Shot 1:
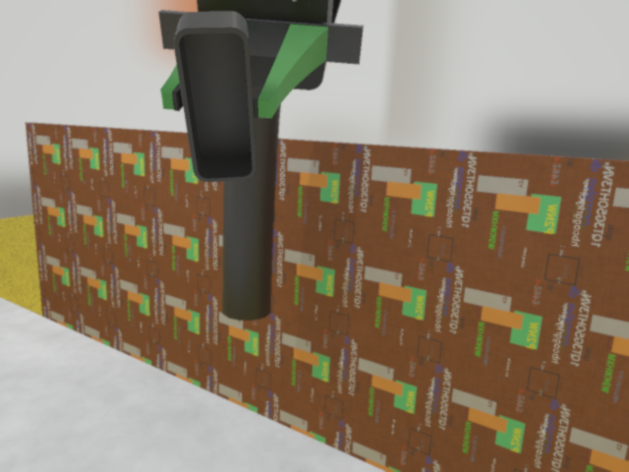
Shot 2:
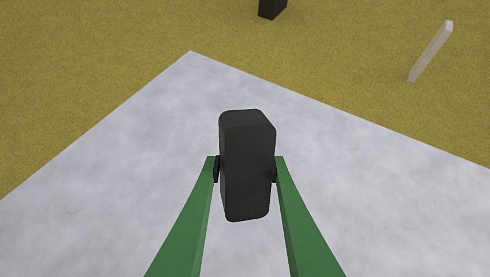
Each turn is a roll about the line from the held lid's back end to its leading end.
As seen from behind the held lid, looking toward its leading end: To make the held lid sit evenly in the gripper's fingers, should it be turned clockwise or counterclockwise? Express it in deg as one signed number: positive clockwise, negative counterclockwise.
-2
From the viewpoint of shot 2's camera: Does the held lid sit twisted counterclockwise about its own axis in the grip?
no
